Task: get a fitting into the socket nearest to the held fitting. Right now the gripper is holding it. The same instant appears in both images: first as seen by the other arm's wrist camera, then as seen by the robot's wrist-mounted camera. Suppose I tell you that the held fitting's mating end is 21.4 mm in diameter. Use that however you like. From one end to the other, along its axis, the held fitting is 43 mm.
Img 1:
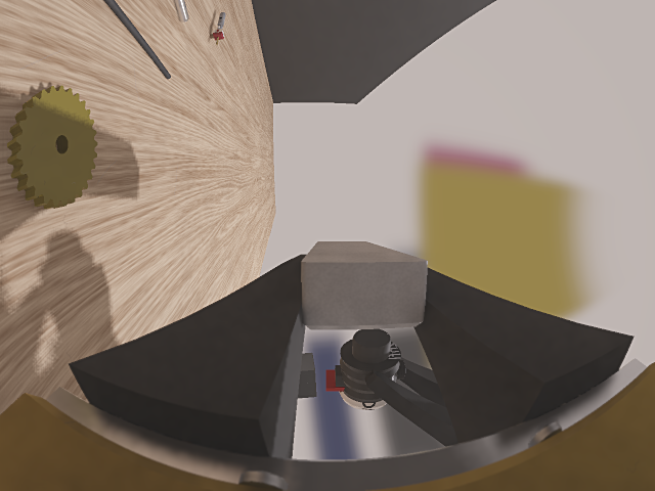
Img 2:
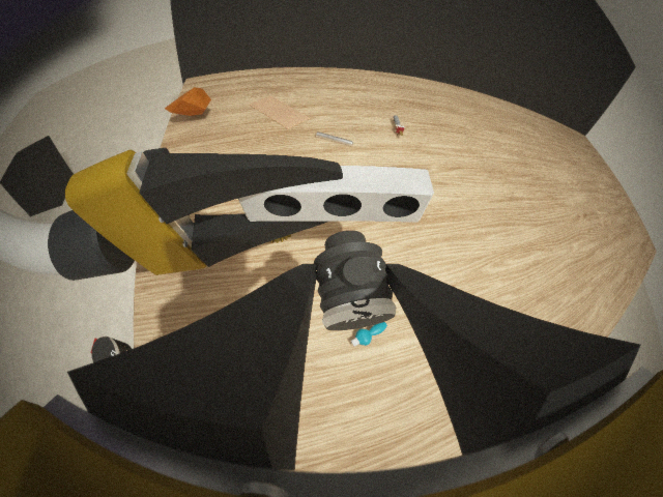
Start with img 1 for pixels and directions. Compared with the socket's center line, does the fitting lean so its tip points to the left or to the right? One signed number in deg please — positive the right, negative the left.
1.2
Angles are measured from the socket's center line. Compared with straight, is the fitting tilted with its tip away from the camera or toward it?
It's tilted with its tip toward the camera.
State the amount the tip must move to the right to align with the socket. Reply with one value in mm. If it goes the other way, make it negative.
-12.1
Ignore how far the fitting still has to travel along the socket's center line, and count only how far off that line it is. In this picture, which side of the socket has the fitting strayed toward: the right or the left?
It has strayed toward the right.
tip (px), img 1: (372, 337)
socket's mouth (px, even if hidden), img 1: (351, 283)
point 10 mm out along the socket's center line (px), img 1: (350, 302)
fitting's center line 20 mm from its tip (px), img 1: (369, 364)
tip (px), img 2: (344, 240)
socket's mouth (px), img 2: (342, 205)
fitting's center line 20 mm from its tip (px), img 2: (351, 276)
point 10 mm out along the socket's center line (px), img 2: (342, 219)
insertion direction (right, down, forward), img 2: [0.00, -0.90, 0.44]
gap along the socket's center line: 30.6 mm
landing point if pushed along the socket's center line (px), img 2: (343, 193)
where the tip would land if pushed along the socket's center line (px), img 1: (374, 283)
